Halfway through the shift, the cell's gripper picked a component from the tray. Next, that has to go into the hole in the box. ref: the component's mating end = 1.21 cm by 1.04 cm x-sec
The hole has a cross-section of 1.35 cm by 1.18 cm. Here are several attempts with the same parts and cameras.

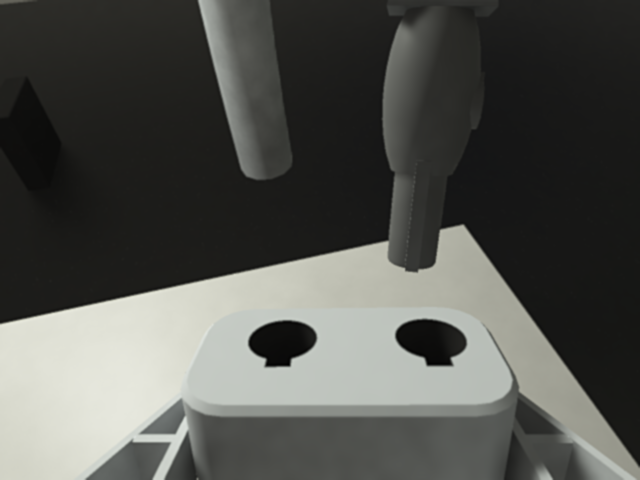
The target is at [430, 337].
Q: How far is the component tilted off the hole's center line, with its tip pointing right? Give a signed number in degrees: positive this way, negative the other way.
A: -3
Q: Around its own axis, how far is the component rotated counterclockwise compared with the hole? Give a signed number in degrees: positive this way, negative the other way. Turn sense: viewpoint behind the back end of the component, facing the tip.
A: -9
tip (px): [411, 260]

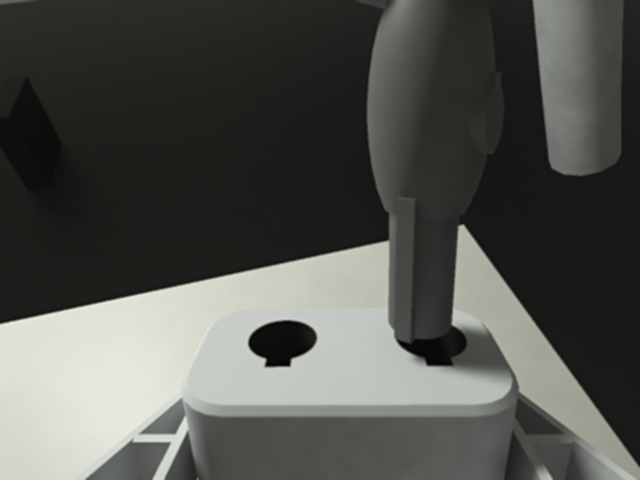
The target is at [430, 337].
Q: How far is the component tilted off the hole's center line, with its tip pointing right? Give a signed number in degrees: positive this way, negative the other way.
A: 1
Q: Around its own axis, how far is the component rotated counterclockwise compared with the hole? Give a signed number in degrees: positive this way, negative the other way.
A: -33
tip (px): [419, 323]

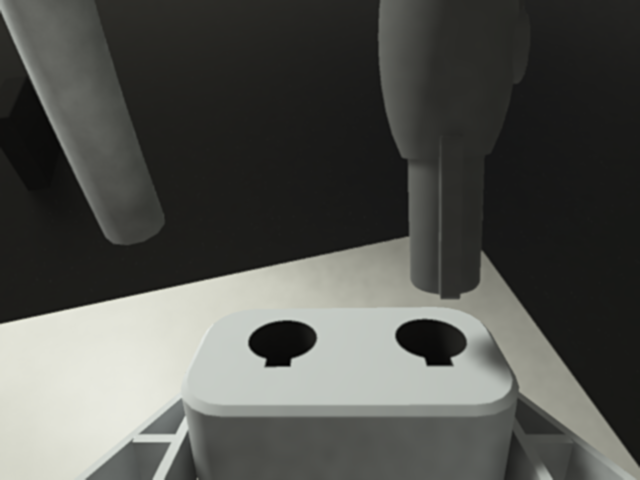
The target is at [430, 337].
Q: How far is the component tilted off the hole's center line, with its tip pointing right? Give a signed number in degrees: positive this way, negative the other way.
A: 4
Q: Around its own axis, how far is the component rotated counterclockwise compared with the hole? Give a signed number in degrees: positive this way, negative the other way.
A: -6
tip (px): [444, 281]

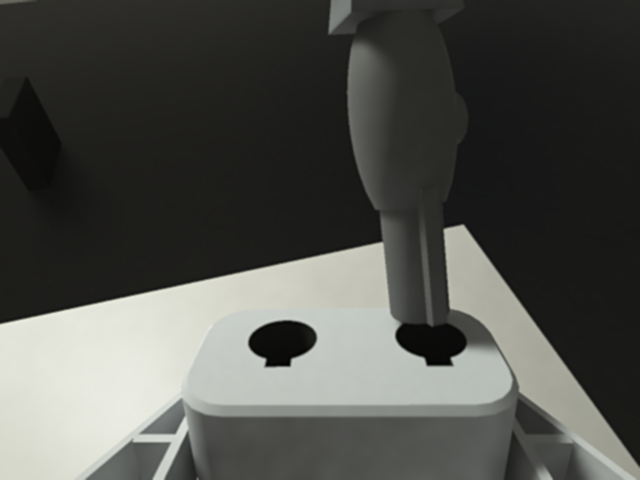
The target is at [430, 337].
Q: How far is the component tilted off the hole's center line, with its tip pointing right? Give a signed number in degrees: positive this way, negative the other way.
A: 8
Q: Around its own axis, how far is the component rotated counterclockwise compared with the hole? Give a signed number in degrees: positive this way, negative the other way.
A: 19
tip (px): [419, 313]

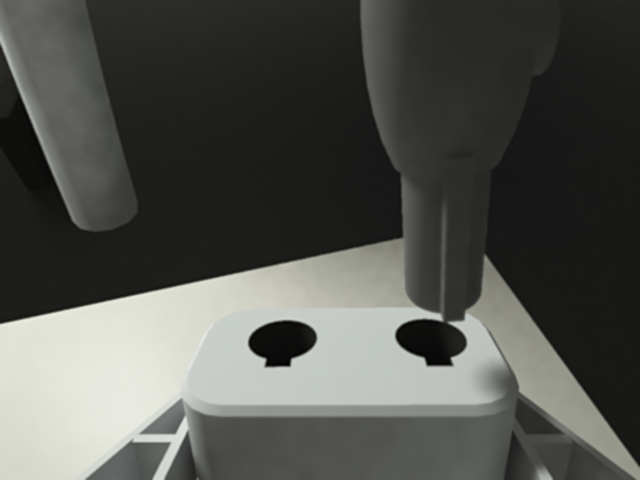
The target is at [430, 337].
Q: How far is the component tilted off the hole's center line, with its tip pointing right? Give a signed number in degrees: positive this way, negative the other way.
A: 3
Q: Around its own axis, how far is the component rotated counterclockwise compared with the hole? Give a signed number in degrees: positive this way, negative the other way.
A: 0
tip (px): [442, 291]

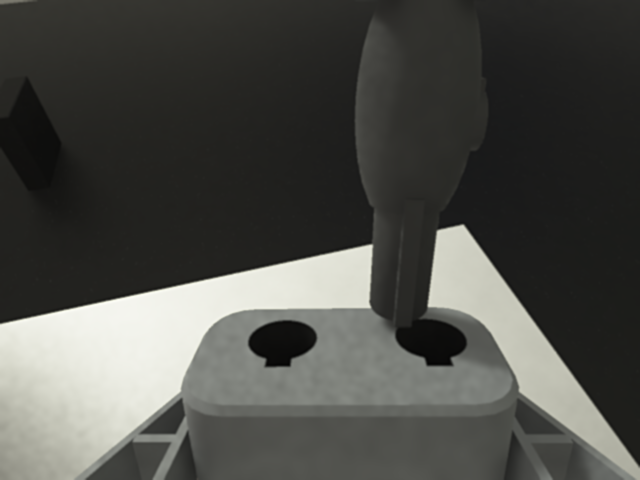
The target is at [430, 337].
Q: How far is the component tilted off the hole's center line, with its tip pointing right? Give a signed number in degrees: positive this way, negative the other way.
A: -3
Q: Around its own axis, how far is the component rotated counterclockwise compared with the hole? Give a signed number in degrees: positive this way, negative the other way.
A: -1
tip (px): [397, 305]

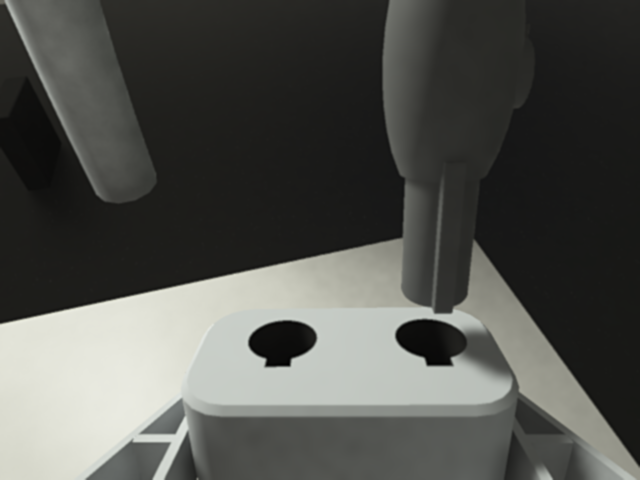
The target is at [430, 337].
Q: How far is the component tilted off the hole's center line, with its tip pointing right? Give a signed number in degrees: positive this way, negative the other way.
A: 0
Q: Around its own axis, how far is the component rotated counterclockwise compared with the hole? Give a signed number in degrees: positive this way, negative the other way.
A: 0
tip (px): [433, 292]

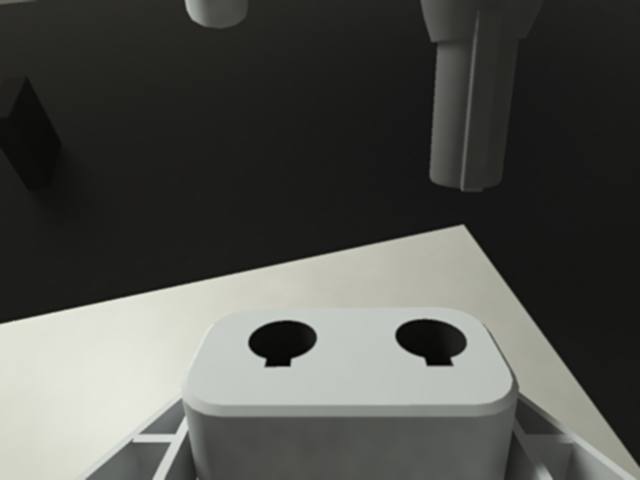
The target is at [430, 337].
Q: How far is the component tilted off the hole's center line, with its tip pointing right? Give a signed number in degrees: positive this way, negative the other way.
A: 0
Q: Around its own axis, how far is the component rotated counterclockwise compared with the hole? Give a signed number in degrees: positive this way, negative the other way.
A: -6
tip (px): [464, 179]
